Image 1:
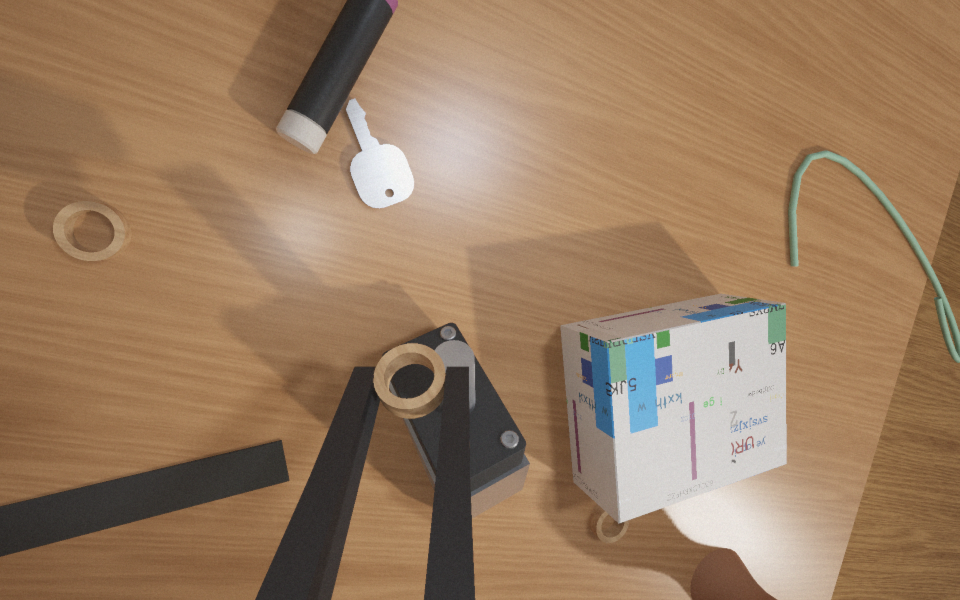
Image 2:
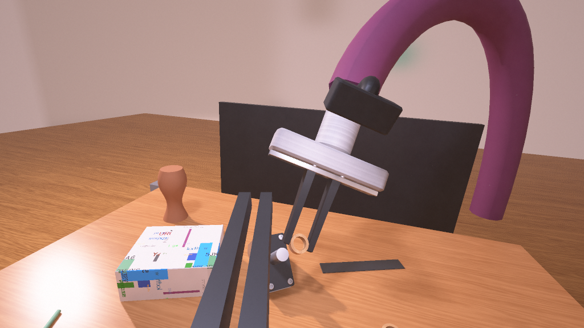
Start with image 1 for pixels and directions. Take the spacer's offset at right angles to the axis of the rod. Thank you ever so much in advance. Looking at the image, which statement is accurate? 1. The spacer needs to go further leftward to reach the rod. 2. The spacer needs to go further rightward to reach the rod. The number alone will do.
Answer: 2

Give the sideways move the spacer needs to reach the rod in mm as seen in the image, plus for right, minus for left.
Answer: +14.2 mm

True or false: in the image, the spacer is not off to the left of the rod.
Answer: False

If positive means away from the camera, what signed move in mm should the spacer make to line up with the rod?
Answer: +10.7 mm

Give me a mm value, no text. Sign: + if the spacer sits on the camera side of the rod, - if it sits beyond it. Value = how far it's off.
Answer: 10.7

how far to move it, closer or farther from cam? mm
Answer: farther, 10.7 mm
